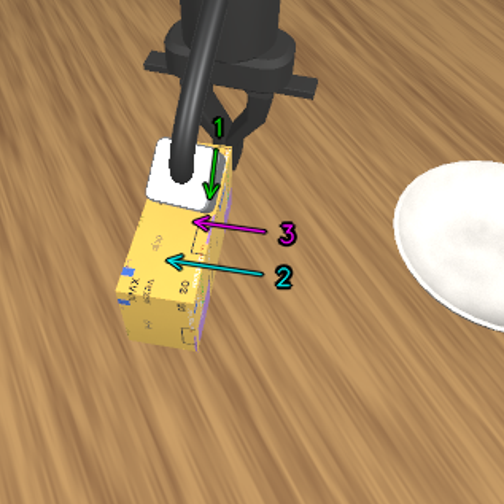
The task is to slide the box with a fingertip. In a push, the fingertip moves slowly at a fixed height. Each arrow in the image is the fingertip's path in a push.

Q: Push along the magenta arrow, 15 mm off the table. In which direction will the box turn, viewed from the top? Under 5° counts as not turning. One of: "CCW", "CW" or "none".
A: CCW
